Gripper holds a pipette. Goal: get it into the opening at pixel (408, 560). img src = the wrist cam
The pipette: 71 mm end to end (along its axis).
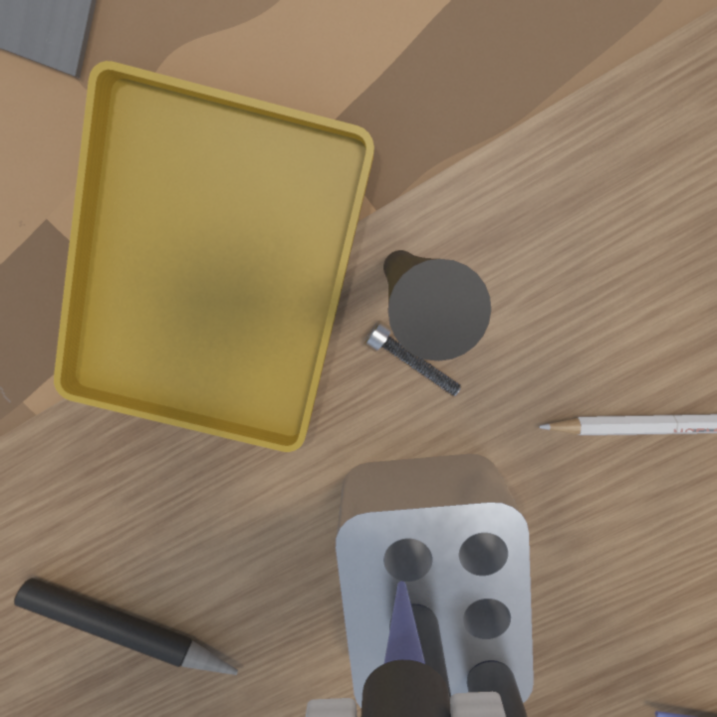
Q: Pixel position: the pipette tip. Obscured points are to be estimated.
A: (401, 584)
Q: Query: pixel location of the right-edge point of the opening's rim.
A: (432, 558)
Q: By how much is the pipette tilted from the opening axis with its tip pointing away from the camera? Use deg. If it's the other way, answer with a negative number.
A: +1
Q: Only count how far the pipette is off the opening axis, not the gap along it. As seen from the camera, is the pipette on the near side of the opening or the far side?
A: near
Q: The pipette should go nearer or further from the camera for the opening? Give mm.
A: Further, 18.2 mm.
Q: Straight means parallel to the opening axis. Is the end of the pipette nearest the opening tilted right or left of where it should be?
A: right
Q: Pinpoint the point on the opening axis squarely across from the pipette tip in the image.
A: (417, 641)
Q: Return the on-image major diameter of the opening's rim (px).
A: 49 px
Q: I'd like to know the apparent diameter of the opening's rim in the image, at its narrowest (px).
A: 43 px
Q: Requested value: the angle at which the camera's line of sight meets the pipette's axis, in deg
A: 35°
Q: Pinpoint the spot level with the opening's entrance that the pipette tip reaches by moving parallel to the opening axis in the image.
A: (395, 513)
